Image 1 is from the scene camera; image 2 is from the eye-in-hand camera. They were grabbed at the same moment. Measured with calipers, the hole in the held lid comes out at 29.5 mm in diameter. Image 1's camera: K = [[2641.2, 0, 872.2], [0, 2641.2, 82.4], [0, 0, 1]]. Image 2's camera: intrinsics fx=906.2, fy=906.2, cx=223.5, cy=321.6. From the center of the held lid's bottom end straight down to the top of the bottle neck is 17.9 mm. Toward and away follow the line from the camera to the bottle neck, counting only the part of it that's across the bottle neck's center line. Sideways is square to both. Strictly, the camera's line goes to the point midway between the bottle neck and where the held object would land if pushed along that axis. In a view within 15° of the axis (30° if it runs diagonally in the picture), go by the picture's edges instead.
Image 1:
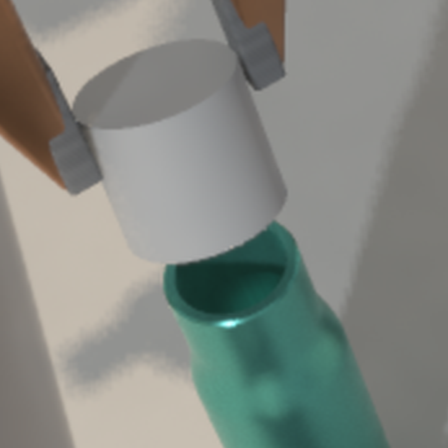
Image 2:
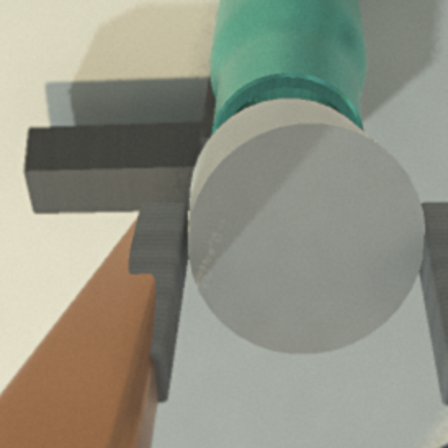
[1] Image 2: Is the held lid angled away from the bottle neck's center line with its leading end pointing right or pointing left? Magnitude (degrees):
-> Left, 5.2°

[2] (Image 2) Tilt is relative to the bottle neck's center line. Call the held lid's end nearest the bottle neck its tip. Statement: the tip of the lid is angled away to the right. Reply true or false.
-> false

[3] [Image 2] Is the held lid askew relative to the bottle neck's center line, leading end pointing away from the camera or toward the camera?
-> Away

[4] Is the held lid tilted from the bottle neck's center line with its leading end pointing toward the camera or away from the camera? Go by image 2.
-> Away
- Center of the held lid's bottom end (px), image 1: (207, 216)
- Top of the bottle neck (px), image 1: (230, 267)
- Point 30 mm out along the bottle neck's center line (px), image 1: (192, 180)
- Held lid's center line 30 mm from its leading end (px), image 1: (158, 91)
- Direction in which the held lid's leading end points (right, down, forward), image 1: [0.20, 0.84, 0.50]
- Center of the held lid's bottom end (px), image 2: (286, 196)
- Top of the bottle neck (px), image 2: (287, 145)
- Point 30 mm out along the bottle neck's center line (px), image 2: (286, 237)
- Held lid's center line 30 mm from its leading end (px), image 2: (305, 240)
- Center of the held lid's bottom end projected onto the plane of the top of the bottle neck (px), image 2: (286, 145)
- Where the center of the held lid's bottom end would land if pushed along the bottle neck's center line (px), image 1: (230, 267)
